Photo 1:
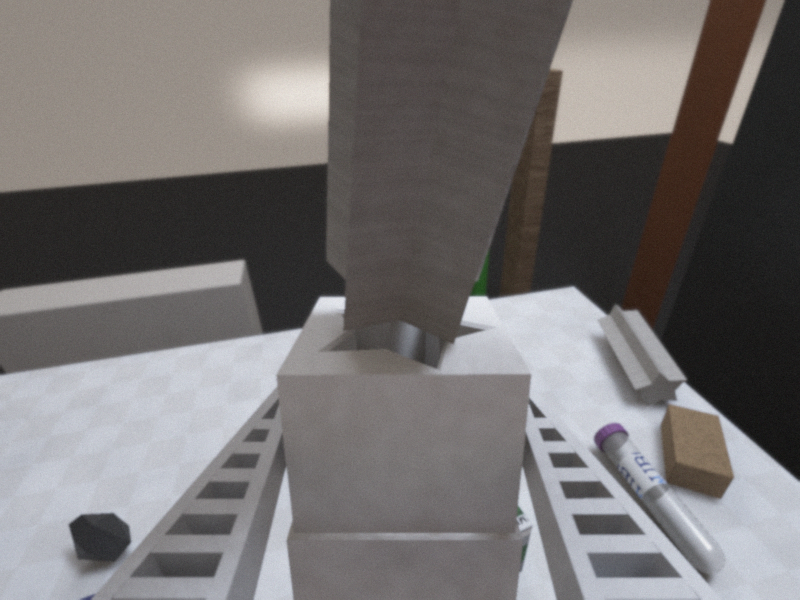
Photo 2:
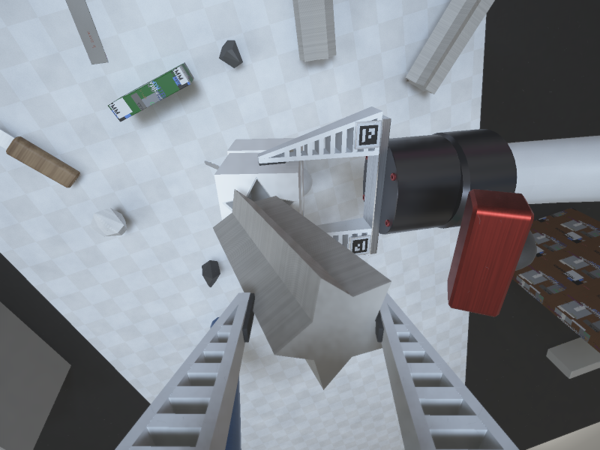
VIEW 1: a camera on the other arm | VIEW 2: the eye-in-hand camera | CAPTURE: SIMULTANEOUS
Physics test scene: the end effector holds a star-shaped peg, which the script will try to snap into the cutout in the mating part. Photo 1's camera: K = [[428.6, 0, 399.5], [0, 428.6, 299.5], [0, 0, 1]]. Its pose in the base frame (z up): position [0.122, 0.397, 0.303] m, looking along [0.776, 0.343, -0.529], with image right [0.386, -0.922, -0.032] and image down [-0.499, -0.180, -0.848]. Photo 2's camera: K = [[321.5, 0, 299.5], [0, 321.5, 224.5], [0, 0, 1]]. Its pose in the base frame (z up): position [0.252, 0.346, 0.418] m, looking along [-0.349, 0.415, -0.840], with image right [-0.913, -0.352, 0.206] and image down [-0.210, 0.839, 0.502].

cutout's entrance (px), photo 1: [403, 327]
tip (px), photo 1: [402, 286]
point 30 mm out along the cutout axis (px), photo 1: [402, 211]
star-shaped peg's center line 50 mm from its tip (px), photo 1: [437, 87]
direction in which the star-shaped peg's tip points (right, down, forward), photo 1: [-0.13, 0.71, 0.69]
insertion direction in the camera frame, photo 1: [0.01, 0.95, 0.32]
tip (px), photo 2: [249, 220]
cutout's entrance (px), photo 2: [260, 213]
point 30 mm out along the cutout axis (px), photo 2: [252, 238]
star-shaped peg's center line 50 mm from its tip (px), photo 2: [276, 253]
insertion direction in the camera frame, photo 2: [0.02, -0.50, 0.87]
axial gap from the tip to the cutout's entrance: 0.0095 m
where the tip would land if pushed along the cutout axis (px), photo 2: [252, 213]
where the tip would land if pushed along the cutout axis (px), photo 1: [402, 320]
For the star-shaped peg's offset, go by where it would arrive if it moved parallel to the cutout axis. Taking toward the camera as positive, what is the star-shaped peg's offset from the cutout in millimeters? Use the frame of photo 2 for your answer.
-2.1 mm
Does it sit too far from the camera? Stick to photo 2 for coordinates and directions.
Yes.
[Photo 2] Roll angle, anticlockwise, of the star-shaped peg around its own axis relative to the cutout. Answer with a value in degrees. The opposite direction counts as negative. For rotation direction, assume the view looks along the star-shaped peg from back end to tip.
17
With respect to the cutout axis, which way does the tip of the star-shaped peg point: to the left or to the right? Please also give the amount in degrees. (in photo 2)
left, 20 degrees
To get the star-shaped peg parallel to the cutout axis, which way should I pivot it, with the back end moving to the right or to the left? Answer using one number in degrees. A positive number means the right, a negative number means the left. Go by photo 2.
-20
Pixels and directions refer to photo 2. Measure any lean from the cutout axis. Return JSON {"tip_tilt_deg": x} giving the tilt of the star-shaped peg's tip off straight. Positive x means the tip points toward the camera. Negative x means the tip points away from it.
{"tip_tilt_deg": -17}
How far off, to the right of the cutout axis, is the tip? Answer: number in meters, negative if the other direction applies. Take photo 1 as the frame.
-0.0003
